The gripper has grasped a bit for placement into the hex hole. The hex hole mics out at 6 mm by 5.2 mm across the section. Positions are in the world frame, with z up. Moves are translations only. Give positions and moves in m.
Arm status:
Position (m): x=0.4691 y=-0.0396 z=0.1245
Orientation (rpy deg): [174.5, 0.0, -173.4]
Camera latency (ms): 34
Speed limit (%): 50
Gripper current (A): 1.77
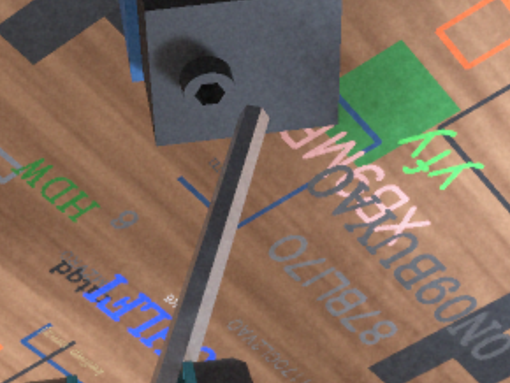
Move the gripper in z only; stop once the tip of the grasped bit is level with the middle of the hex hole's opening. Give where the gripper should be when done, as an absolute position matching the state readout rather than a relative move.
x=0.4691 y=-0.0396 z=0.1120

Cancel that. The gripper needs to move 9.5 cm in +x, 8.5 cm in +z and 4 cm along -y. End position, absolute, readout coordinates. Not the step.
x=0.5641 y=-0.0796 z=0.2095
